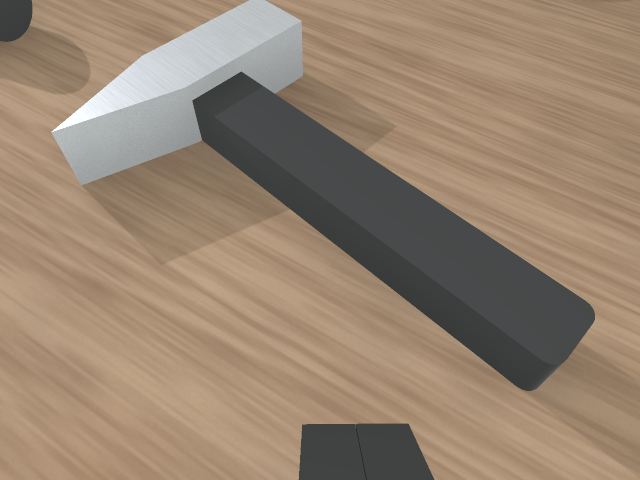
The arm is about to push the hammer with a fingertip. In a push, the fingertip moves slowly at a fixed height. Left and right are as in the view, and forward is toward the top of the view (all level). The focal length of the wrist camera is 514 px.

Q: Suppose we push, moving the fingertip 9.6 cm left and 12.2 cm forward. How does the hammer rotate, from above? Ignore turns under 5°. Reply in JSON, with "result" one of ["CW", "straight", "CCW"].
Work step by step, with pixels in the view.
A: The push goes from (355, 442) to (99, 119).
In the view, it goes mostly up.
The center of mass is at (217, 89).
The push's line passes left of the center of mass.
Pushing up, left of the center of mass, turns it clockwise.
Answer: {"result": "CW"}

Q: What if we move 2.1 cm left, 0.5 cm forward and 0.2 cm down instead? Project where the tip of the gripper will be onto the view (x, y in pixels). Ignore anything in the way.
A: (274, 423)
